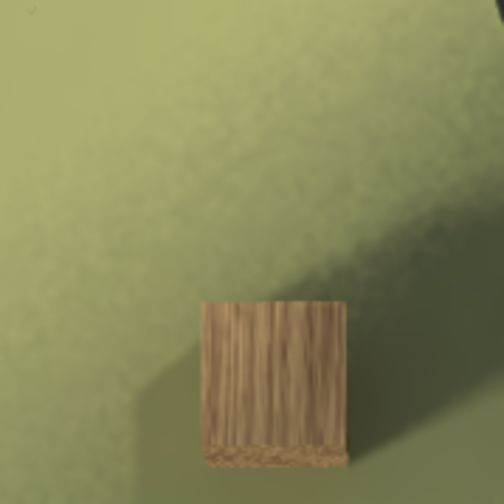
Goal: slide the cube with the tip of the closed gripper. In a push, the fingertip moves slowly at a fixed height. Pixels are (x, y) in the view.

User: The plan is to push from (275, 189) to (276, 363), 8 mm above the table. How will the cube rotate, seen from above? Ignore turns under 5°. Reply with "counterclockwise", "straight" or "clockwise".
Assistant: straight
